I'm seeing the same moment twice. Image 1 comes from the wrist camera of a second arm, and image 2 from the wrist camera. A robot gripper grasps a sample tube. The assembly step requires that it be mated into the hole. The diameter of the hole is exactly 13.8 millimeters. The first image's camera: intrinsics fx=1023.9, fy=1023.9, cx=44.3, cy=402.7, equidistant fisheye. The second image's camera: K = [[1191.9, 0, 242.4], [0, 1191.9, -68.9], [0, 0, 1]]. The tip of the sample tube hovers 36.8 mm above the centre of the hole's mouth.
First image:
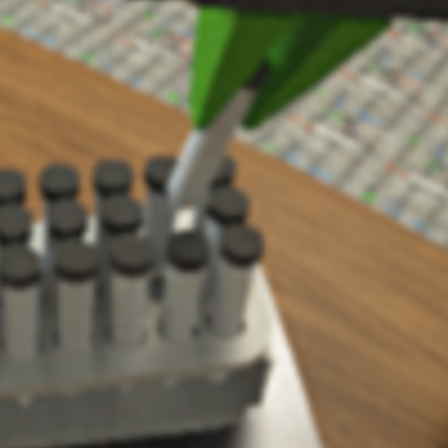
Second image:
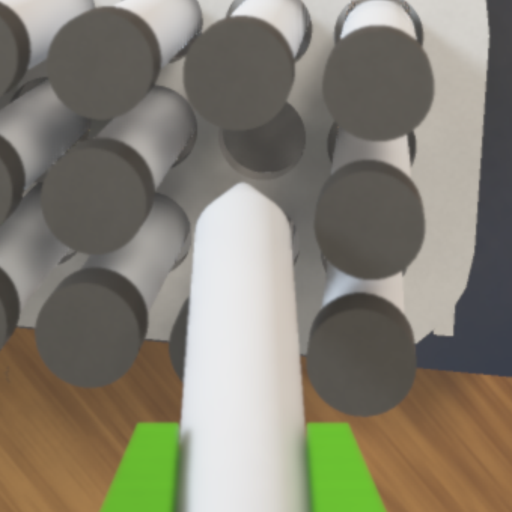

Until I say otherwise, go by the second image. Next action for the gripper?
Tilt the sample tube's back end 6 degrees left and 13 degrees up in the image, pivoting on its tip. Move the sample tube 1.2 mm left and 1.6 mm down in the image. Then push it straight in.
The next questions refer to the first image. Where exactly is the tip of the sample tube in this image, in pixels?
(178, 208)
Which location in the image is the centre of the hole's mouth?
(165, 289)
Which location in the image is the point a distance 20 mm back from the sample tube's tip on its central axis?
(195, 172)
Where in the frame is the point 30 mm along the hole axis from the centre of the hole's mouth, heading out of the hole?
(173, 228)
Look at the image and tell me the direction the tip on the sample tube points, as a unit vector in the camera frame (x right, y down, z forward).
[-0.15, 0.38, 0.91]
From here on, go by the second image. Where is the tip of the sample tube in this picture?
(242, 193)
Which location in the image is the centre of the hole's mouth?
(261, 136)
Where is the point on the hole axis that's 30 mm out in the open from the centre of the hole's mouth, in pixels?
(239, 190)
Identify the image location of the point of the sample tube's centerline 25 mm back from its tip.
(242, 310)
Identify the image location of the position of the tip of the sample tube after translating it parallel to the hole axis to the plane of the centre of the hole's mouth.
(269, 127)
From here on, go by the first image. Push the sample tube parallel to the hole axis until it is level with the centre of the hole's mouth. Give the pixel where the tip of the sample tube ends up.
(168, 285)
